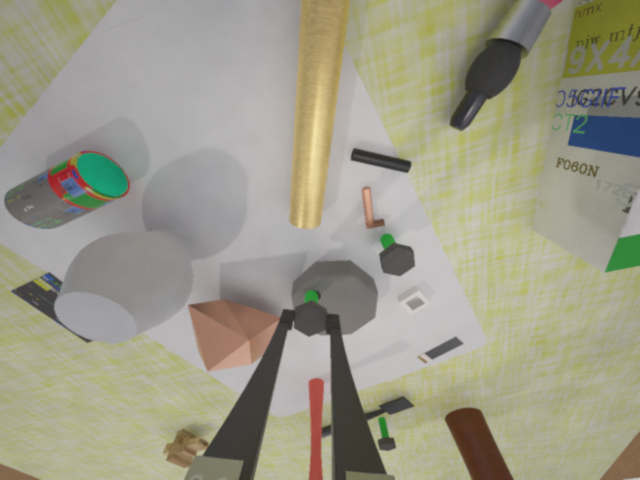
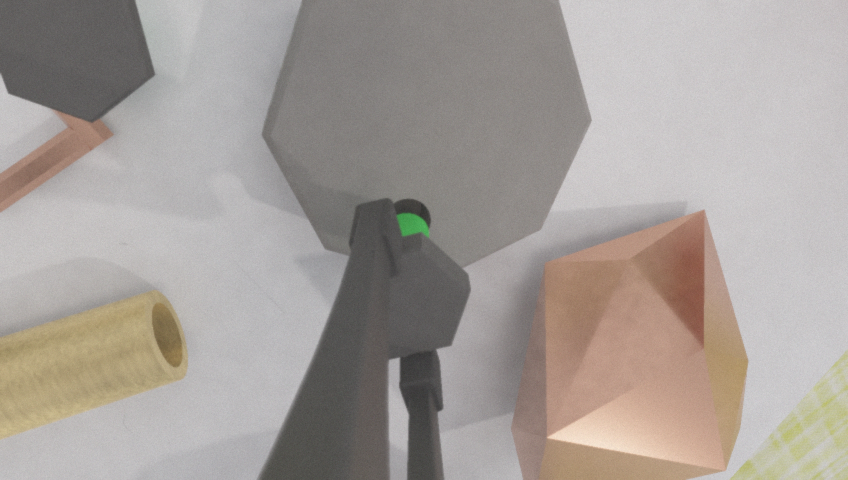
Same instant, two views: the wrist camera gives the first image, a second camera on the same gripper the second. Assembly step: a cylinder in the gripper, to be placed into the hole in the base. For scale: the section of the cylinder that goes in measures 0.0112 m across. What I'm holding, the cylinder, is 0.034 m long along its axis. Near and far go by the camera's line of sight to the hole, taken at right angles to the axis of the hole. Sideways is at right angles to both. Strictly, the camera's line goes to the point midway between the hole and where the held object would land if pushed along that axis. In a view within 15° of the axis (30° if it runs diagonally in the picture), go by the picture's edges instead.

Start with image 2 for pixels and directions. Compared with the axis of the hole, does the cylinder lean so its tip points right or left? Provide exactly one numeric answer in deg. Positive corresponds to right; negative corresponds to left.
13

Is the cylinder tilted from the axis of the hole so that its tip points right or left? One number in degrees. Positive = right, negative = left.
13

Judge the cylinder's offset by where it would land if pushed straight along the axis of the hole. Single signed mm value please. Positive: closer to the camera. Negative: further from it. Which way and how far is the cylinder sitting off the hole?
-2.0
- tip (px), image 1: (311, 296)
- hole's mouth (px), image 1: (313, 295)
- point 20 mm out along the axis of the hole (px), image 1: (313, 313)
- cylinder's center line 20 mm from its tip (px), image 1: (310, 310)
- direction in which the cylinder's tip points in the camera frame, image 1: [-0.02, -0.28, 0.96]
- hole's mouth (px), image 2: (407, 222)
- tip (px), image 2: (406, 233)
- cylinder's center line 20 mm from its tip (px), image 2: (405, 272)
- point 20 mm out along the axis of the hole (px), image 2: (424, 252)
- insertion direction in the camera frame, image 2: [-0.24, -0.36, 0.90]
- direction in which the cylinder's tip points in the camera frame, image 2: [-0.03, -0.43, 0.90]
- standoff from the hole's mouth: 0.0017 m
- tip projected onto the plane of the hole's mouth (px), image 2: (405, 231)
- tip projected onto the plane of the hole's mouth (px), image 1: (311, 294)

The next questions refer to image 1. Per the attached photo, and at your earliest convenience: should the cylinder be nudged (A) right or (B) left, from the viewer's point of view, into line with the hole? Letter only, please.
A

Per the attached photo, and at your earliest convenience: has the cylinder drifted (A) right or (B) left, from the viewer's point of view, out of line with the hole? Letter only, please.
B
